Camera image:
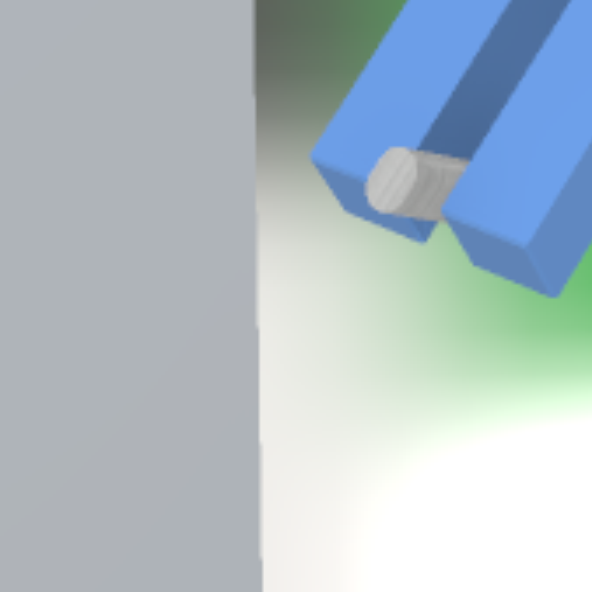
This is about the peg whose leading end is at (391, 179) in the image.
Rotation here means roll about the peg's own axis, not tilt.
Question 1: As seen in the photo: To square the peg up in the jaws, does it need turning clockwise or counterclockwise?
Counterclockwise
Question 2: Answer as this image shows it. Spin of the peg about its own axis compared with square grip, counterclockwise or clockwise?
Clockwise
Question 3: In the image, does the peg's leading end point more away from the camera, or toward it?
Toward
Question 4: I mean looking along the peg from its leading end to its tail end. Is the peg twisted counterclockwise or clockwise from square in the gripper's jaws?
Clockwise
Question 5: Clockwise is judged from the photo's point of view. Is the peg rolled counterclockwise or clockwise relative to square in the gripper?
Clockwise
